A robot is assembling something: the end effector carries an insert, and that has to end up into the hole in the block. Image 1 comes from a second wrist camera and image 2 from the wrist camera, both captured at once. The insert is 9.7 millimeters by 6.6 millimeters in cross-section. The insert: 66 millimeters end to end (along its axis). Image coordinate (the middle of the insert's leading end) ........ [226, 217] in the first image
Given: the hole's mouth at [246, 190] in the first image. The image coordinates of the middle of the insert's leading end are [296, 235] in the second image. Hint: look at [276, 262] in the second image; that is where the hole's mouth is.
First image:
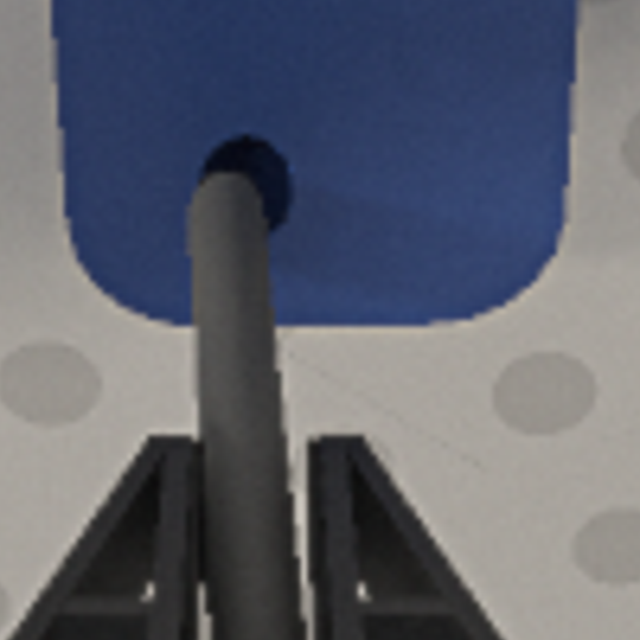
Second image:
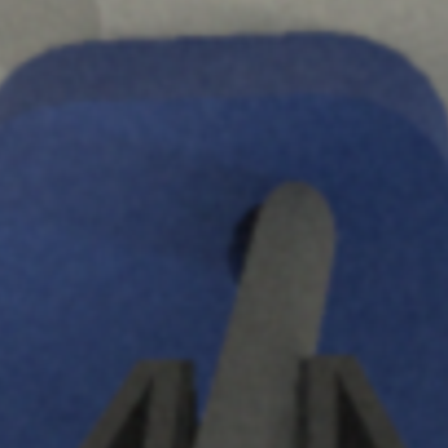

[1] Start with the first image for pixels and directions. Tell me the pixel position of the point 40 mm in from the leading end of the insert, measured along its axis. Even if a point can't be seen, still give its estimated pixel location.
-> [252, 566]

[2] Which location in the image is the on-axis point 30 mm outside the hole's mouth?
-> [244, 422]

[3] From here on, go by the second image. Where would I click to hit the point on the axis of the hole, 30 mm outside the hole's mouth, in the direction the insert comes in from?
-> [263, 420]

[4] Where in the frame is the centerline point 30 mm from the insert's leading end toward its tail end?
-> [262, 380]

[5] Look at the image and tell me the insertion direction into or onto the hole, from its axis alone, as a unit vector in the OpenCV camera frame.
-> [-0.01, -0.37, 0.93]

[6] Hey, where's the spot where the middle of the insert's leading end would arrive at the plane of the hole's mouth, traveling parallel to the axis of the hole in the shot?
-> [296, 233]

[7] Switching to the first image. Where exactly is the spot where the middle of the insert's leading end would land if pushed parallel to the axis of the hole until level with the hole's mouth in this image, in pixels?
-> [226, 214]

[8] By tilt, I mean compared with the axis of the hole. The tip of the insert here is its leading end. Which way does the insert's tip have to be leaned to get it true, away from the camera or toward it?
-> Away

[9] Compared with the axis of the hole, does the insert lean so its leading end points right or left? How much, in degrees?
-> Left, 3°

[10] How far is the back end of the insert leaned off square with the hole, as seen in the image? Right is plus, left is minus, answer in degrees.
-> 3°

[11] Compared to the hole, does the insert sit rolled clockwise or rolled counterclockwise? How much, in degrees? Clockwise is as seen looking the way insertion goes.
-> Clockwise, 1°

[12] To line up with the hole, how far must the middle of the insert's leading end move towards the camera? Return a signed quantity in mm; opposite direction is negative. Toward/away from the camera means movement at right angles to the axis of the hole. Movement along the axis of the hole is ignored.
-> +3

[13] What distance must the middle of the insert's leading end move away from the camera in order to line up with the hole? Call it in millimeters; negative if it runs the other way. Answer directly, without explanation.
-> -3

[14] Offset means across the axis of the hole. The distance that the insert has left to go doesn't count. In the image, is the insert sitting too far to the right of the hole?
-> No

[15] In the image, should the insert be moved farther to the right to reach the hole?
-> Yes
